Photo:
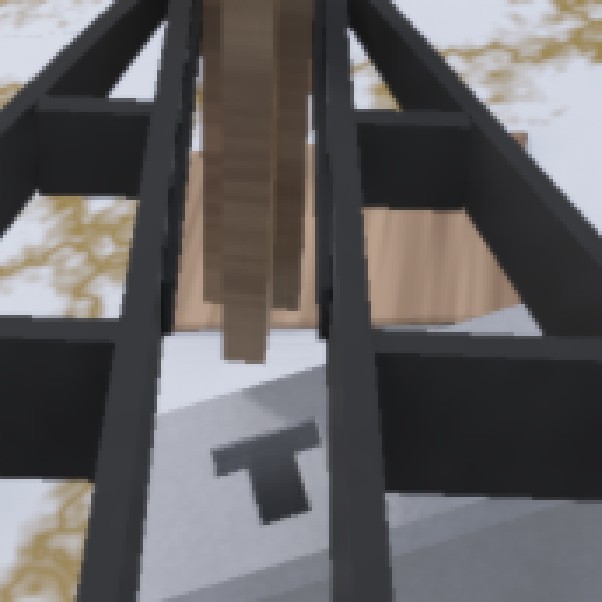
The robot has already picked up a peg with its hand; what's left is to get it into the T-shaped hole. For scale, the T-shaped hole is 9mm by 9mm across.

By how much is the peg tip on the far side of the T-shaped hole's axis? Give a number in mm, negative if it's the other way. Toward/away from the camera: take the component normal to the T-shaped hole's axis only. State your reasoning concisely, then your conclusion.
Bottom at [249, 327], T-shaped hole at [274, 474]
Gap along the axis ≈ 2.6 mm
Pushed straight in, it lands at [254, 349]
Its miss has a component of 125.3 px away from the camera
Scale that way ≈ 8.56 px/mm
Offset = 125.3 / 8.56 = 14.6 mm
So: 14.6
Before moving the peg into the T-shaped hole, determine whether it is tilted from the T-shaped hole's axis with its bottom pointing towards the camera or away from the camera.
Away
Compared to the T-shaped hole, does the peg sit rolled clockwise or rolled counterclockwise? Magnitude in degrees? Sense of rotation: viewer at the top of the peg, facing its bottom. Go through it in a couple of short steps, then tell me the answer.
Across its bottom, its midline runs from [207, 323] to [291, 331]
Matched to the T-shaped hole, that would run from [207, 334] to [290, 320]
So it's rolled about 19° clockwise
So: 19° clockwise
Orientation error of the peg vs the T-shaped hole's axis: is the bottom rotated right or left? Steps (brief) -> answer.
Bottom at [249, 327]
30 mm back along its center line: [252, 73]
If it were straight, that would be at [173, 46]
The difference has a component of 67.9 px right
At about 12.82 px/mm, that's 67.9 / 12.82 = 5.3 mm
Its top leans asin(5.3 / 30) = 10° that way, so its bottom points left
So: Left
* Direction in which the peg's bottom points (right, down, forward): [-0.02, 0.80, 0.60]
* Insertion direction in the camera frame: [0.19, 0.86, 0.47]
